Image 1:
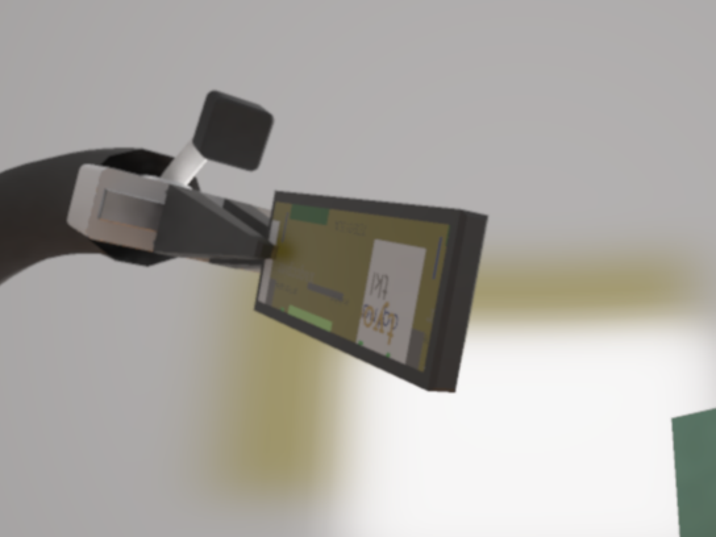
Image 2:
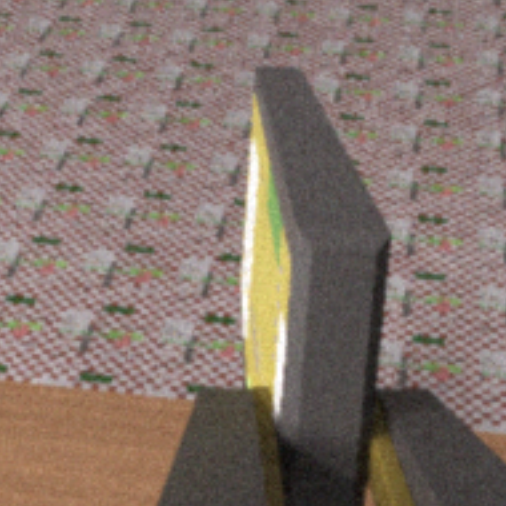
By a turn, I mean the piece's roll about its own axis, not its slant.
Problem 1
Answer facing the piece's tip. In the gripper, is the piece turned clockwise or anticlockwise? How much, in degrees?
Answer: anticlockwise, 4°

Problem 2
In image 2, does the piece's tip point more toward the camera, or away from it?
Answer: away
